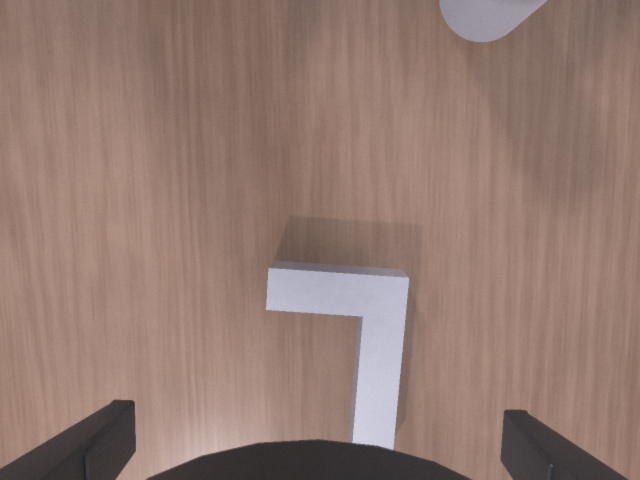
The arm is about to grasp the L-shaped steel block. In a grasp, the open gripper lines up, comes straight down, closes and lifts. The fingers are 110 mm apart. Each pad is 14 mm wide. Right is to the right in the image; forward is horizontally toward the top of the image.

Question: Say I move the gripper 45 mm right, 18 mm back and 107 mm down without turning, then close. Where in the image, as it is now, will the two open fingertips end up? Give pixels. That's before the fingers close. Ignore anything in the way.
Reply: (303, 353) and (506, 358)

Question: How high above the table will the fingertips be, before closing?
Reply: 15 mm

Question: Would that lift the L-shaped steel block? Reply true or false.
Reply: true
